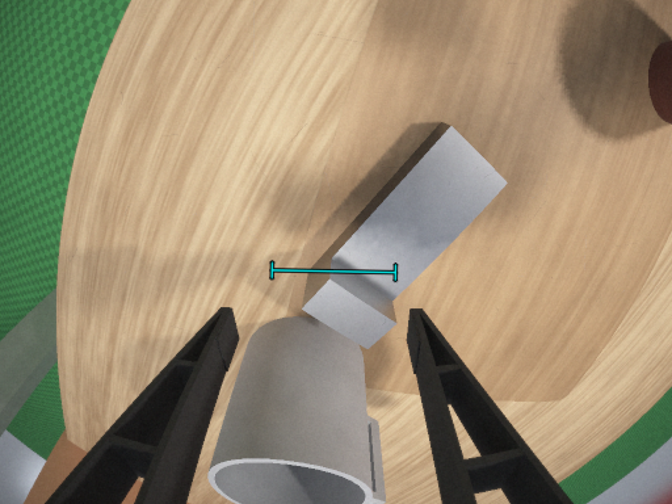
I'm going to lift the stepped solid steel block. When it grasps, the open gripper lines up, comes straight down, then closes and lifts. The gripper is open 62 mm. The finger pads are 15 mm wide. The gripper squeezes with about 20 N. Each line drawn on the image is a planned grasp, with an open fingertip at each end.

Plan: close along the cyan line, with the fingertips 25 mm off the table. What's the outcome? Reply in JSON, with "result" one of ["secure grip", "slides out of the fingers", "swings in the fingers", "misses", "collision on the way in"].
{"result": "slides out of the fingers"}
